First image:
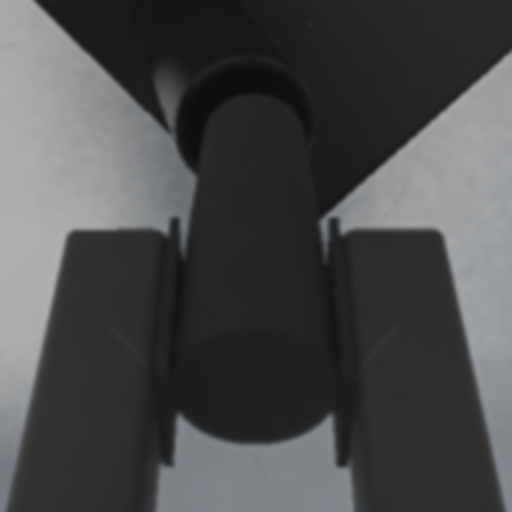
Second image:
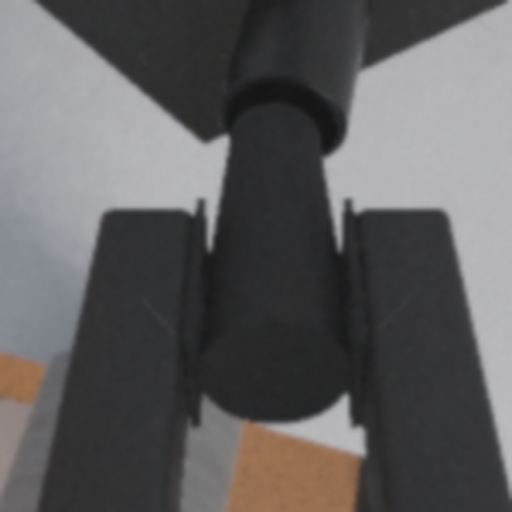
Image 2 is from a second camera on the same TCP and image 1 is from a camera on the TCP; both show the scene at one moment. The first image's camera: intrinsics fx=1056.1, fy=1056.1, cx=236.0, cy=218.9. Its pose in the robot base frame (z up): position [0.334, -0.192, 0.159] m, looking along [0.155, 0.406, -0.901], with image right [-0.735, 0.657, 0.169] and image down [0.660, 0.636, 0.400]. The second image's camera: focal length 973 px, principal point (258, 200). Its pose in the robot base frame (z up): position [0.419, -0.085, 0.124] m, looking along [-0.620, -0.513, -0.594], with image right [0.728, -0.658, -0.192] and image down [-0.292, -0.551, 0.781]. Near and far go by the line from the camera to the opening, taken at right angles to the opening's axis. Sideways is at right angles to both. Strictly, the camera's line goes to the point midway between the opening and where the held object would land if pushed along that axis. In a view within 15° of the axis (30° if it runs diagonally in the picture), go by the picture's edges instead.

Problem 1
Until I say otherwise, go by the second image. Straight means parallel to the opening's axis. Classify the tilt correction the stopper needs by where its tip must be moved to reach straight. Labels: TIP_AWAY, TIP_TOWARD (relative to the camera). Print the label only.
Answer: TIP_TOWARD

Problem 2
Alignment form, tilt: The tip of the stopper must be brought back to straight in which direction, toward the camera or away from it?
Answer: The tip must be brought back 15.9° toward the camera.

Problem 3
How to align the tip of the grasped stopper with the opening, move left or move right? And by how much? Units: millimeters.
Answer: right, 0.4 mm

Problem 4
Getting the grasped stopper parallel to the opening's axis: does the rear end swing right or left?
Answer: left

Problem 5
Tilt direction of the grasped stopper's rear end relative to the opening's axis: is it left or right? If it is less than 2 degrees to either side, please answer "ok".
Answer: right
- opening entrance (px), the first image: (246, 127)
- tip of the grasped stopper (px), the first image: (254, 136)
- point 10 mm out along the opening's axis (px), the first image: (262, 155)
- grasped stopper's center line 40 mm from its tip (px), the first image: (254, 389)
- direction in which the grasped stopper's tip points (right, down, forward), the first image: [0.01, -0.62, 0.78]
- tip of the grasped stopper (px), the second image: (274, 140)
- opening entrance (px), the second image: (281, 124)
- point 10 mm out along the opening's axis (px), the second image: (267, 182)
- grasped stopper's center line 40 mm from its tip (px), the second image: (274, 375)
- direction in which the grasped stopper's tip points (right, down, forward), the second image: [0.01, -0.62, 0.78]
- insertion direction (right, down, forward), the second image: [0.19, -0.78, 0.59]
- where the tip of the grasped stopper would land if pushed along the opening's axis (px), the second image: (278, 123)
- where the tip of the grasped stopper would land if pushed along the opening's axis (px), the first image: (249, 127)
